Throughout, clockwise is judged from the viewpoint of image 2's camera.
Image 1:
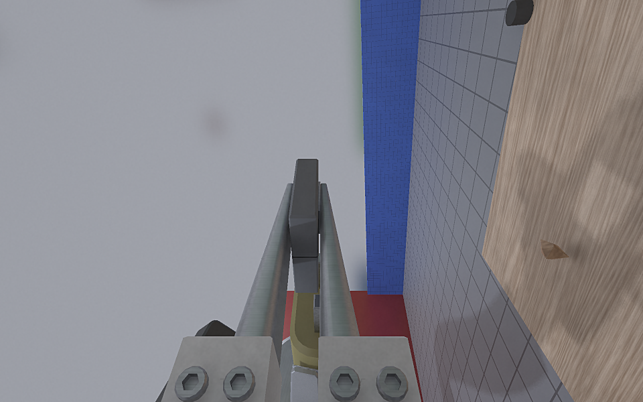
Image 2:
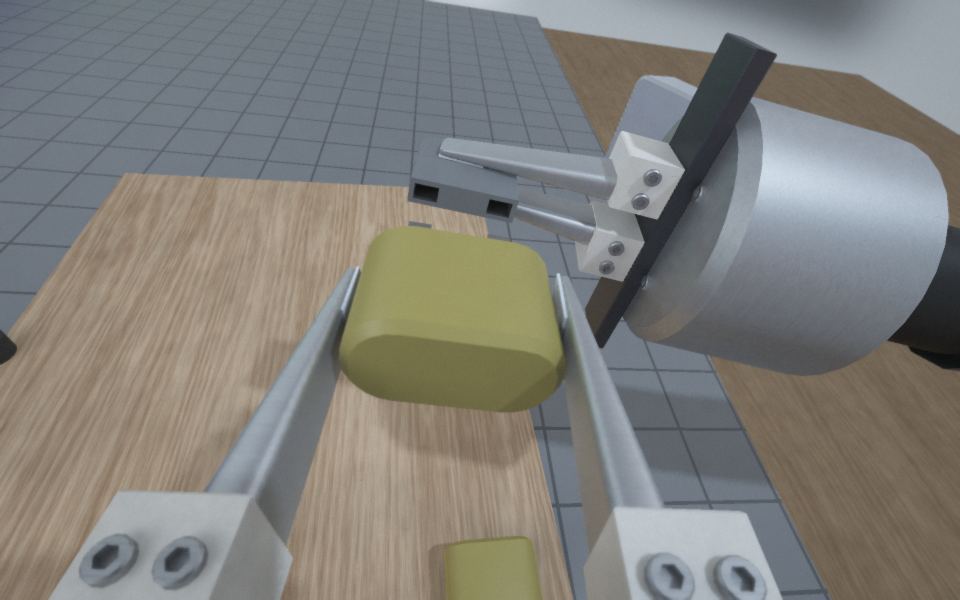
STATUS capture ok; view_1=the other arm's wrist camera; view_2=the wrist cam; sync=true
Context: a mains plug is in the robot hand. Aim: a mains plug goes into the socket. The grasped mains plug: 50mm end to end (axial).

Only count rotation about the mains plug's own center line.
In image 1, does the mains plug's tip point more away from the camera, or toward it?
toward
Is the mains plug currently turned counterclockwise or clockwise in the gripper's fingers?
clockwise
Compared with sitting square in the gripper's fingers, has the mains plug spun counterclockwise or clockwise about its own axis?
clockwise
